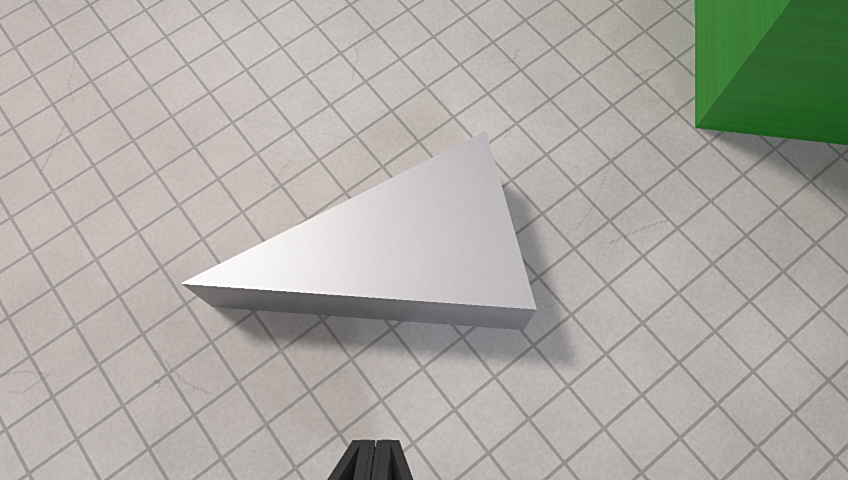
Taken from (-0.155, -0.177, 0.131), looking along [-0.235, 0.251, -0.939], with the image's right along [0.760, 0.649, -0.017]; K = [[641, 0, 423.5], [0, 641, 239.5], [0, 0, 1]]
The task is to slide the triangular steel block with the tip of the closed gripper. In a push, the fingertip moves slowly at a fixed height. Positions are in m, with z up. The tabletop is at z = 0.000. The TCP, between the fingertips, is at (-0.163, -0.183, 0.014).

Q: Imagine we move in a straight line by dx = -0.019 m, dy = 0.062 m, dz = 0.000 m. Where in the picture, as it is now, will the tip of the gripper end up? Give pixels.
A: (511, 162)

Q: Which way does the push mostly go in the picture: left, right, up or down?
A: up

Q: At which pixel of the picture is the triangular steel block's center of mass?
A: (404, 252)

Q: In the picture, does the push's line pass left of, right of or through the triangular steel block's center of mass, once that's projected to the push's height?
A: Right of it

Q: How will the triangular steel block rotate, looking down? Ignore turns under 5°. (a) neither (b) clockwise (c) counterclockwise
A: c

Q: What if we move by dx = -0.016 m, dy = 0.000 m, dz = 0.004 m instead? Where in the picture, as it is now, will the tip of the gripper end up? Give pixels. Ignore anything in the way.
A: (306, 409)
